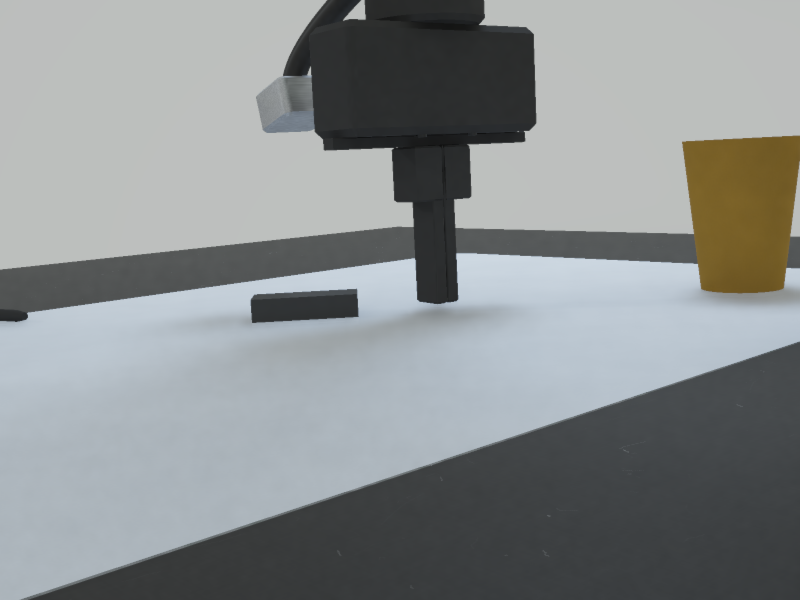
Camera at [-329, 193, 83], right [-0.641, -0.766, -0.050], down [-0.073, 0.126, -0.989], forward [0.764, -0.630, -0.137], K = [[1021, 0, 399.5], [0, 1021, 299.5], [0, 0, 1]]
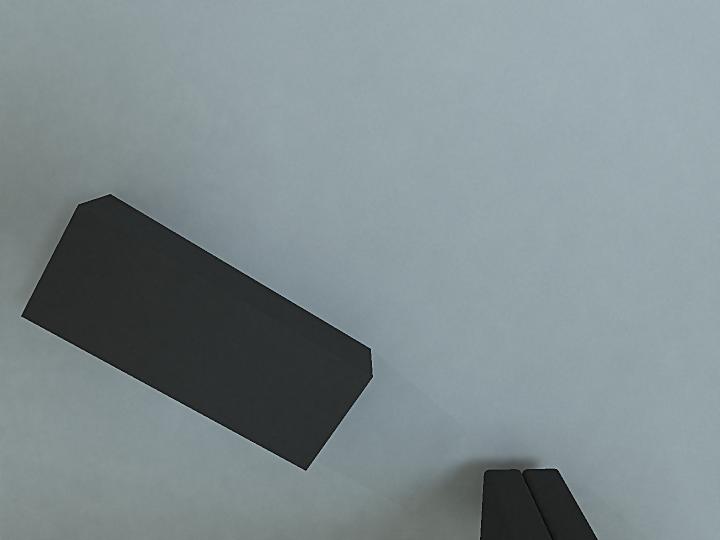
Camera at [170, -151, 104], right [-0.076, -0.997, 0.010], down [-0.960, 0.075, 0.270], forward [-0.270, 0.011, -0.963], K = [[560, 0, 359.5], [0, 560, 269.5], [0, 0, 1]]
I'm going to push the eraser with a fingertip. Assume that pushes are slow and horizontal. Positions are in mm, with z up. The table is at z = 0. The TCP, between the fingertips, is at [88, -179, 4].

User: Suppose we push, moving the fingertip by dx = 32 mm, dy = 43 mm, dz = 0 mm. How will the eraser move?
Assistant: It slides along with almost no turn.
